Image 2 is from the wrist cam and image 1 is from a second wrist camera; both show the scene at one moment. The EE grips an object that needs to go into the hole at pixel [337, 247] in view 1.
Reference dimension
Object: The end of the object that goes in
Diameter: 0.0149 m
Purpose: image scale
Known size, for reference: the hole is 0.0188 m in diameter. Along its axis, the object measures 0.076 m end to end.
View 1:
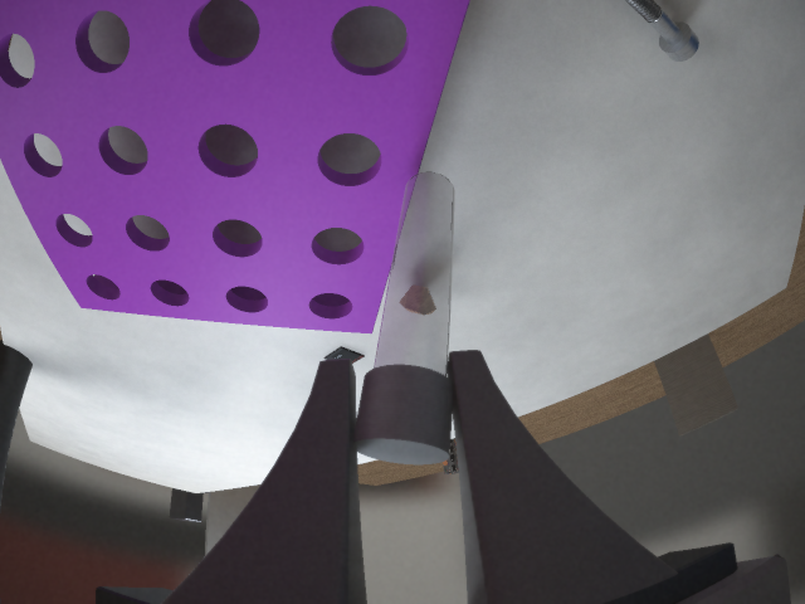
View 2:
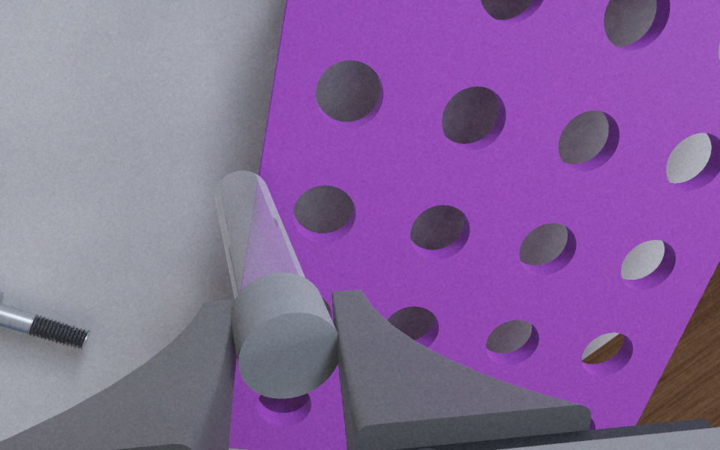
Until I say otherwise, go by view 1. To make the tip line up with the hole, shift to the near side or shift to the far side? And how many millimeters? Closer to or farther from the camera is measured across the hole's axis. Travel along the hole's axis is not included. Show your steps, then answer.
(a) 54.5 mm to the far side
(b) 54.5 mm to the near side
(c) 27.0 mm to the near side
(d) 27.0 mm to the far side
View 1: tip at (429,190), hole at (337,247)
View 2: tip at (241,194), hole at (349,95)
Let g be the gap along the axis, d the offset away from view 1's camera, and s the offset to the right in view 1
s ≈ 30.7 mm
In view 1 it looks -18.9 mm out along the axis: 0.71 g + 0.69 d - 0.11 s = -18.9
In view 2 it looks 13.7 mm out along the axis: 0.24 g - 0.9 d - 0.38 s = 13.7
Solving: g = 4.4 mm, d = -27.0 mm
So: d
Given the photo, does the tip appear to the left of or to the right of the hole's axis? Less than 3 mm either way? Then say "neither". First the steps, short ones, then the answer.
Tip at (429,190), hole at (337,247)
Gap along the axis ≈ 4.2 mm
Pushed straight in, it lands at (428,182)
Its miss has a component of 93.2 px right
Scale that way ≈ 3.04 px/mm
Offset = 93.2 / 3.04 = 30.7 mm
So: right
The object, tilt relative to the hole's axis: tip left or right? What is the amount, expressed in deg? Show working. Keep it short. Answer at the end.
Tip at (429,190)
50 mm back along its center line: (414,332)
If it were straight, that would be at (455,333)
The difference has a component of 40.6 px left
At about 4.6 px/mm, that's 40.6 / 4.6 = 8.8 mm
Its tail end leans asin(8.8 / 50) = 10° that way, so its tip points right
So: 10 degrees right
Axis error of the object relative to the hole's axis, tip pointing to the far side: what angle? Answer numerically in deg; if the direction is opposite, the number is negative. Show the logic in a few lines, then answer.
If it were straight, the object would be seen about 38° from end-on
It's seen about 37° from end-on
Its tail end leans 38 - 37 = 1° to the near side, so its tip points to the far side
So: 1
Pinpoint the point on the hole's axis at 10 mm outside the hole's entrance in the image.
(336,268)
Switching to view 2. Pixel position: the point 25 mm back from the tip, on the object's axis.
(252,231)
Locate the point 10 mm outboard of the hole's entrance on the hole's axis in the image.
(353,103)
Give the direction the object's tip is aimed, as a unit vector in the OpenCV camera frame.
[-0.28, -0.41, 0.87]
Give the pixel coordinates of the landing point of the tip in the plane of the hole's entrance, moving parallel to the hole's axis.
(242,189)
